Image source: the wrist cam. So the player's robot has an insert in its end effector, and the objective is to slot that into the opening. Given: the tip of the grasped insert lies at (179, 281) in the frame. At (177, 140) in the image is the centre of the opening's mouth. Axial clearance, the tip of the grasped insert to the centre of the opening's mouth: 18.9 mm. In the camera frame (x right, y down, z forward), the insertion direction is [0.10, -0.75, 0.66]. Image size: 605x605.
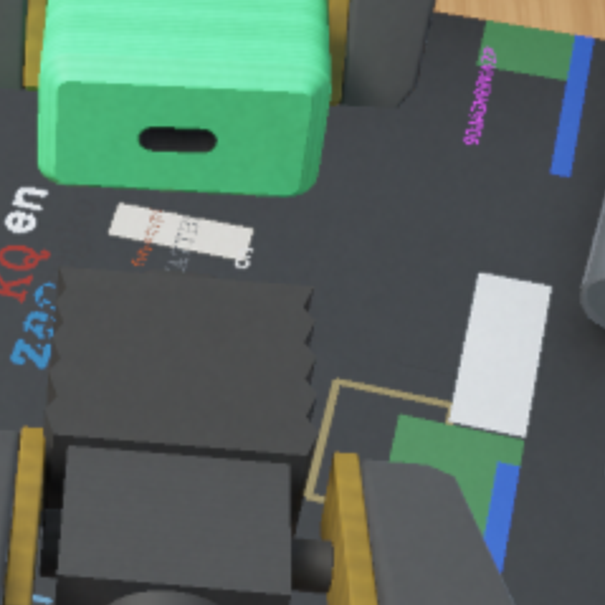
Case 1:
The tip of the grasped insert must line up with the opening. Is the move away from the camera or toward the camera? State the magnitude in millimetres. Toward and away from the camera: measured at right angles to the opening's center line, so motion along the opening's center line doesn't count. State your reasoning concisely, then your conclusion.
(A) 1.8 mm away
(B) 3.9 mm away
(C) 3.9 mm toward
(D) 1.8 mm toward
Leading end at (179, 281), opening at (177, 140)
Gap along the axis ≈ 18.9 mm
Pushed straight in, it lands at (186, 96)
Its miss has a component of 43.4 px toward the camera
Scale that way ≈ 11.1 px/mm
Offset = 43.4 / 11.1 = 3.9 mm
Answer: B
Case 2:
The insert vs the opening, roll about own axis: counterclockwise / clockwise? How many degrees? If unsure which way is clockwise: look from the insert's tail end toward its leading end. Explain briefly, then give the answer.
Across its leading end, its midline runs from (139, 278) to (220, 284)
Matched to the opening, that would run from (139, 279) to (220, 283)
So it's rolled about 2° clockwise
Answer: Clockwise, 2°
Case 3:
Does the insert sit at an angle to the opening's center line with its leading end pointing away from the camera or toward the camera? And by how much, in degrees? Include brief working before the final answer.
Leading end at (179, 281)
20 mm back along its center line: (171, 518)
If it were straight, that would be at (171, 520)
The difference has a component of 2.0 px toward the camera
At about 11.11 px/mm, that's 2.0 / 11.11 = 0.2 mm
Its tail end leans asin(0.2 / 20) = 1° that way, so its leading end points away from the camera
Answer: Away, 1°
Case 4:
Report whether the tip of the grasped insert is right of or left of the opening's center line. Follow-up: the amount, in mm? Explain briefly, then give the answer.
Leading end at (179, 281), opening at (177, 140)
Gap along the axis ≈ 18.9 mm
Pushed straight in, it lands at (186, 96)
Its miss has a component of 7.1 px right
Scale that way ≈ 14.11 px/mm
Offset = 7.1 / 14.11 = 0.5 mm
Answer: Right, 0.5 mm
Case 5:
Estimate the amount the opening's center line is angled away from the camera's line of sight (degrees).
39°
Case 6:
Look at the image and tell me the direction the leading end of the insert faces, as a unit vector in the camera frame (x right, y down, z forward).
[0.10, -0.74, 0.66]
